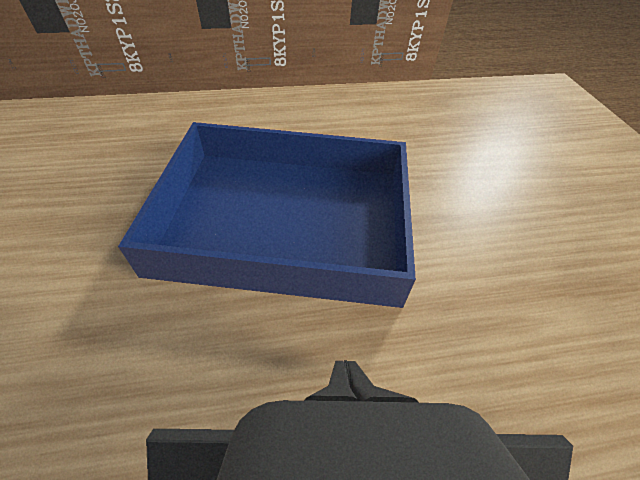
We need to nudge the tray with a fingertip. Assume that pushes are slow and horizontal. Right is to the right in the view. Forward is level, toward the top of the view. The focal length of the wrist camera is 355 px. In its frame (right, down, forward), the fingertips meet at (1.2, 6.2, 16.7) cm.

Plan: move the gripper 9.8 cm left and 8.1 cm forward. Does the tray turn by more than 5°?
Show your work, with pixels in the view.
The push goes from (344, 372) to (177, 235).
In the view, it goes mostly left.
The center of mass is at (285, 209). Projected to the push's height, it's at (285, 204).
The push's line passes below the center of mass.
Pushing left, below the center of mass, turns it clockwise.
Answer: Yes.

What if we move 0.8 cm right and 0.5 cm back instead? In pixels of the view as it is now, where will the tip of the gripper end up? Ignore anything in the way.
(362, 383)

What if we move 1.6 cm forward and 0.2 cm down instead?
(343, 341)

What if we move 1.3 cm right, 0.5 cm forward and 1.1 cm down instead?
(368, 369)
